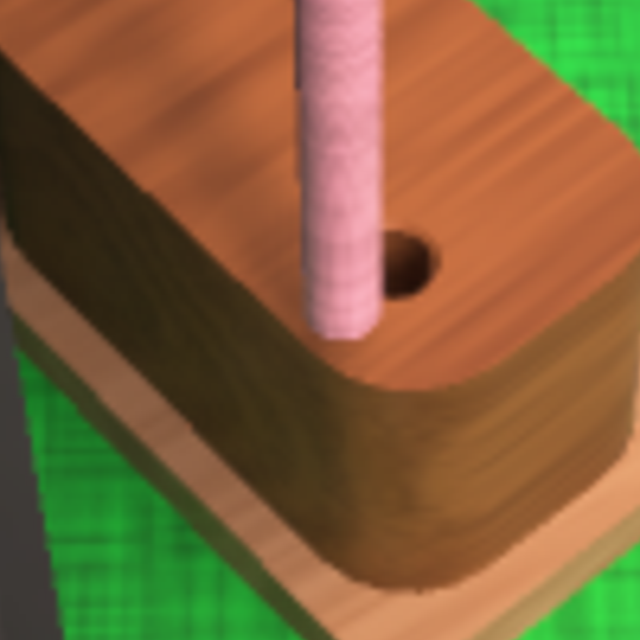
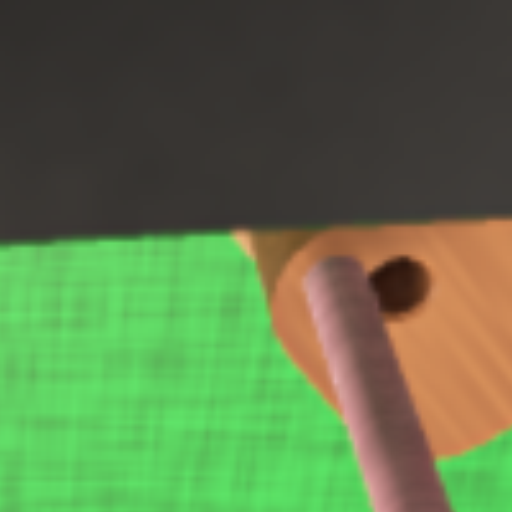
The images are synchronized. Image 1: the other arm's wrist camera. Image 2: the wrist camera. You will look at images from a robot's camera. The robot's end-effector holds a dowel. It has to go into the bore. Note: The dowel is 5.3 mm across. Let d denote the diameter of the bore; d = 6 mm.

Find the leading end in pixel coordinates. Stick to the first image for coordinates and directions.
[342, 308]

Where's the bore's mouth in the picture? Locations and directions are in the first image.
[390, 260]

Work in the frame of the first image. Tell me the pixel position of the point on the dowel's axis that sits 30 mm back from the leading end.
[336, 28]

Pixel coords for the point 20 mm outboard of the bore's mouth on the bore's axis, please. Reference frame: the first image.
[391, 82]

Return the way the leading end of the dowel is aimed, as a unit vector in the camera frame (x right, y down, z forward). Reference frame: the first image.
[-0.01, 0.61, 0.79]

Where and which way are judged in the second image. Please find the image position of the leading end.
[336, 281]

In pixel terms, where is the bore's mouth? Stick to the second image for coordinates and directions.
[400, 289]

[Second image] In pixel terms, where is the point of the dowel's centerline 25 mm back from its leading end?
[402, 478]

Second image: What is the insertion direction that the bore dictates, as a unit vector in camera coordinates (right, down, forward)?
[-0.24, -0.59, 0.77]

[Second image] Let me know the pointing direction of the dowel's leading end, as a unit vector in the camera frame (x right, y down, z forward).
[-0.24, -0.59, 0.77]

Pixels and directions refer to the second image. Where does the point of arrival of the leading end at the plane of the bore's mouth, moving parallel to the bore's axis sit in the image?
[326, 253]

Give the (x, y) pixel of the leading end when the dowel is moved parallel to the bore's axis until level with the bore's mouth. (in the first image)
[342, 342]

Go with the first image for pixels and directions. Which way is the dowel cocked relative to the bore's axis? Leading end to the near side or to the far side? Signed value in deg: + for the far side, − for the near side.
0

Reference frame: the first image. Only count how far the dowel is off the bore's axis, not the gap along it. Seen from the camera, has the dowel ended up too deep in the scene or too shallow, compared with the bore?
Too shallow

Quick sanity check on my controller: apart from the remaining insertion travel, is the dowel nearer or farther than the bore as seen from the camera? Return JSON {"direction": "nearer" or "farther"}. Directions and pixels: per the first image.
{"direction": "nearer"}

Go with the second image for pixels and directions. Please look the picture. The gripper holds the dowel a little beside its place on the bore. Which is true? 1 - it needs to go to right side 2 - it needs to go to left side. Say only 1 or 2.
1

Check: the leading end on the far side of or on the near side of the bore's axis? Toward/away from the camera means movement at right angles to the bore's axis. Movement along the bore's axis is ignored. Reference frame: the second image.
Near side

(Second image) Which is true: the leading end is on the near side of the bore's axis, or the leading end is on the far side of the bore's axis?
Near side
